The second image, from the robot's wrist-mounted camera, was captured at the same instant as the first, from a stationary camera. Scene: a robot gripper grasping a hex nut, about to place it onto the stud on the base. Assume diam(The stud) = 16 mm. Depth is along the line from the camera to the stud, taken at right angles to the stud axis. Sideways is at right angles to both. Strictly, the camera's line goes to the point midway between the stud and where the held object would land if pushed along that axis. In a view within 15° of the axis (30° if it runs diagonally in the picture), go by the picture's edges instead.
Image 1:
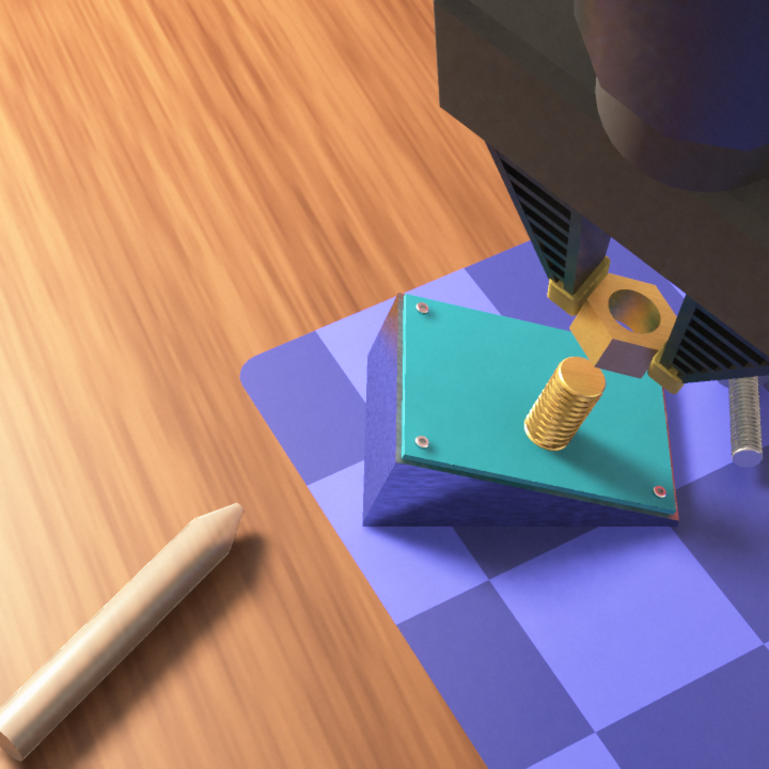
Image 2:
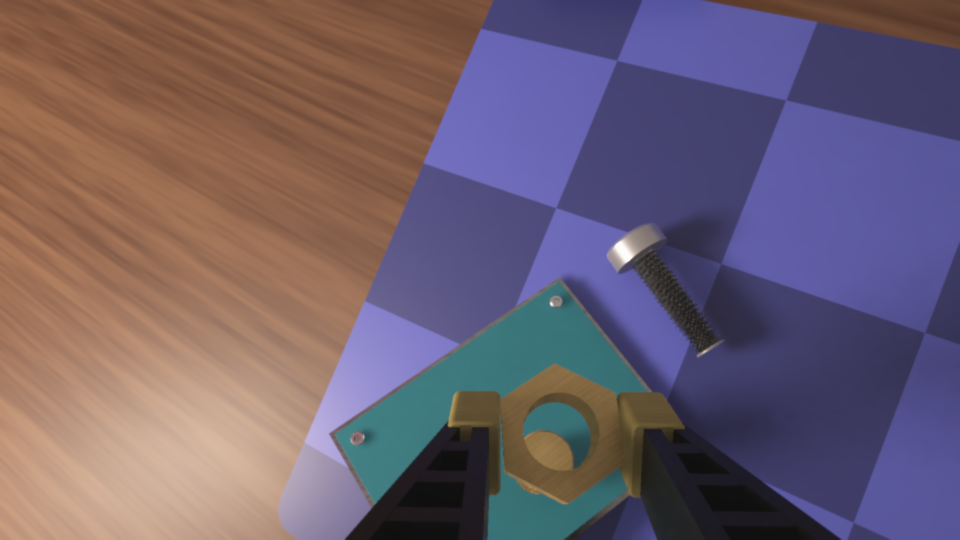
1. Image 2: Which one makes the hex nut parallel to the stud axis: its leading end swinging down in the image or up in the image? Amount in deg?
0°
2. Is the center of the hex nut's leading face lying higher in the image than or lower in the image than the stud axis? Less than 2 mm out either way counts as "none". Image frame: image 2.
Higher
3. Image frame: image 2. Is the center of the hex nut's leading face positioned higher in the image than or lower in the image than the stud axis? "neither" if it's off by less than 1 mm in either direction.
Higher
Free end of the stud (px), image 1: (582, 375)
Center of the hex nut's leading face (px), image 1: (615, 340)
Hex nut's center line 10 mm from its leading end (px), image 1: (629, 319)
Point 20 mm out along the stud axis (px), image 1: (609, 334)
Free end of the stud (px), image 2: (544, 460)
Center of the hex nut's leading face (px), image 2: (555, 437)
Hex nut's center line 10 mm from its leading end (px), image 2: (559, 432)
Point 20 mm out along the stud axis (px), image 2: (550, 454)
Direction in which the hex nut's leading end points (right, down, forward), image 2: [0.03, 0.37, 0.93]
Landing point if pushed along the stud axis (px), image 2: (550, 443)
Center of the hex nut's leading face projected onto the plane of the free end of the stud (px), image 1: (594, 372)
